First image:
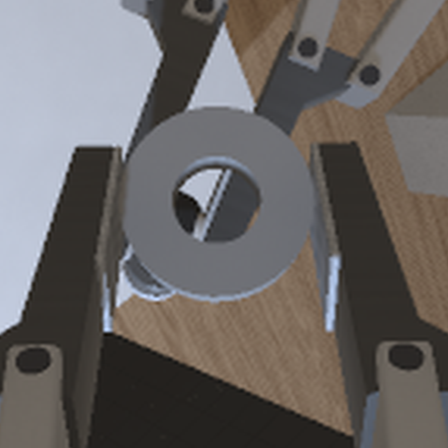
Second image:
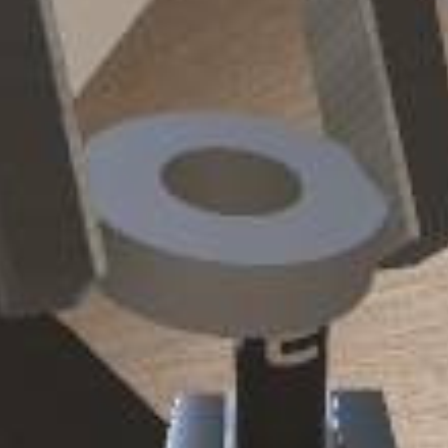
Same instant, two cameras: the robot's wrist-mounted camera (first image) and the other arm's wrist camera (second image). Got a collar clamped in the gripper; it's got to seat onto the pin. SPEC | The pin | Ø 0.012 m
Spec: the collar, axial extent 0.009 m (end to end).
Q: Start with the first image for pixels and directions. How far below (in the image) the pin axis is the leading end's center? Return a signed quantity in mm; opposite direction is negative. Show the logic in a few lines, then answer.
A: Leading end at (216, 209), pin at (174, 218)
Gap along the axis ≈ 4.9 mm
Pushed straight on, it lands at (213, 214)
Its miss has a component of 5.1 px up in the image
Scale that way ≈ 5.1 px/mm
Offset = 5.1 / 5.1 = 1.0 mm
Answer: -1.0

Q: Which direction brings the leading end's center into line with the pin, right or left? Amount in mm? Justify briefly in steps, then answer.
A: Leading end at (216, 209), pin at (174, 218)
Gap along the axis ≈ 4.9 mm
Pushed straight on, it lands at (213, 214)
Its miss has a component of 39.1 px right
Scale that way ≈ 5.16 px/mm
Offset = 39.1 / 5.16 = 7.6 mm
Answer: Left, 7.6 mm
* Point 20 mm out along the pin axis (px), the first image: (182, 198)
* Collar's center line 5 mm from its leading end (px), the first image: (216, 204)
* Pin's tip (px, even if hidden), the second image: (282, 270)
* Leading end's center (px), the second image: (225, 252)
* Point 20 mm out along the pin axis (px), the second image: (283, 112)
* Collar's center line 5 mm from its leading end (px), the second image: (229, 213)
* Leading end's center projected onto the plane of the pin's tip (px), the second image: (226, 288)

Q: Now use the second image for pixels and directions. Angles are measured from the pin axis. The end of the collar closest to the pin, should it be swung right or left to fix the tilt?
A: It should be swung right.
